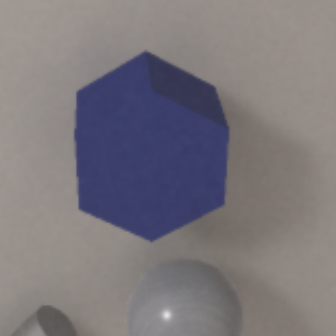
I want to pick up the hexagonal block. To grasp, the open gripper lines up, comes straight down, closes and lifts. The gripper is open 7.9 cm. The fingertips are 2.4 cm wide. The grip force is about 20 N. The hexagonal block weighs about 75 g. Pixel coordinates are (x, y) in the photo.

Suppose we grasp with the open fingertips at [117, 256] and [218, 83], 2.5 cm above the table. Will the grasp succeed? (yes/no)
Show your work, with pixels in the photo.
Way in: clear.
The fingers overlap it by 1.1 cm from their tips.
Width at the pads: 5.1 cm
Once gripped, the pads press on it head-on.
Weight: about 75 g
Center of mass: [148, 146], 0.9 cm horizontally from the middle of where it's gripped
The pads can hold that.
Answer: yes
